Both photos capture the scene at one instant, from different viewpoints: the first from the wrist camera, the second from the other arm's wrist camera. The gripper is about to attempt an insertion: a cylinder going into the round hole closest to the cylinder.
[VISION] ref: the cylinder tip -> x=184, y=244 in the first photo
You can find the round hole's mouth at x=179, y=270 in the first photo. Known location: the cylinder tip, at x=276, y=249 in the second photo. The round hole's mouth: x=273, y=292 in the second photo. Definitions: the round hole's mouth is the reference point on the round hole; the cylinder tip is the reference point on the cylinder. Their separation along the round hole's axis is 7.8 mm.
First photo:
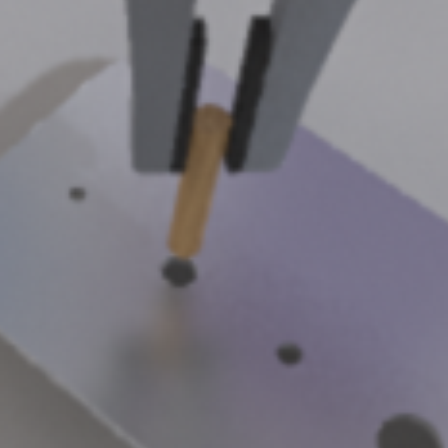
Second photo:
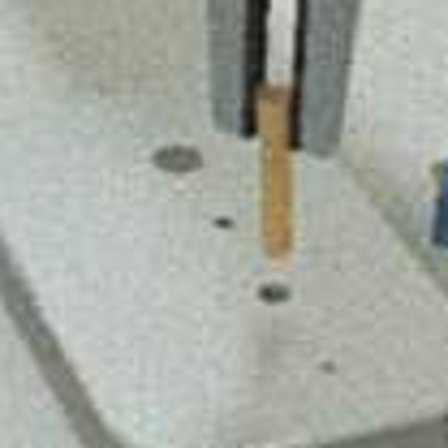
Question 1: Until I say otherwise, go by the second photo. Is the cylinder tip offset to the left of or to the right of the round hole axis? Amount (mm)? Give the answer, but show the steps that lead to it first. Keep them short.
Tip at x=276, y=249, round hole at x=273, y=292
Gap along the axis ≈ 7.8 mm
Pushed straight in, it lands at x=273, y=292
Its miss has a component of 0.2 px right
Scale that way ≈ 6.54 px/mm
Offset = 0.2 / 6.54 = 0.0 mm
Answer: 0.0 mm
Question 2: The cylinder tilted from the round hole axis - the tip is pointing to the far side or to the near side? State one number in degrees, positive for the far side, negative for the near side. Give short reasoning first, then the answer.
If it were straight, the cylinder would be seen about 56° from end-on
It's seen about 53° from end-on
Its rear end leans 56 - 53 = 3° to the near side, so its tip points to the far side
Answer: 3
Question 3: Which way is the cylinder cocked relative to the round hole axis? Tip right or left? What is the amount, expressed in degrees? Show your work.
Tip at x=276, y=249
20 mm back along its center line: x=274, y=136
If it were straight, that would be at x=283, y=132
The difference has a component of 8.0 px left
At about 6.98 px/mm, that's 8.0 / 6.98 = 1.1 mm
Its rear end leans asin(1.1 / 20) = 3° that way, so its tip points right
Answer: 3° right
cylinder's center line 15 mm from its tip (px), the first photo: x=198, y=179
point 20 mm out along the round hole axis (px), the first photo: x=192, y=196
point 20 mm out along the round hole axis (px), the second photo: x=280, y=180
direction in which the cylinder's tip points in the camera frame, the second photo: [0.03, 0.68, 0.73]
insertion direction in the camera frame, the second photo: [-0.03, 0.71, 0.70]
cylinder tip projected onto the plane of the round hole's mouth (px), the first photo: x=179, y=271
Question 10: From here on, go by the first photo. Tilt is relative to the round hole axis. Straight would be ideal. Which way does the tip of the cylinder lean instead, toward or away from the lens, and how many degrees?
Toward the lens, 4°
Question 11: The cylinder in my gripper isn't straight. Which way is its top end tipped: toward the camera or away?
Away from the camera.
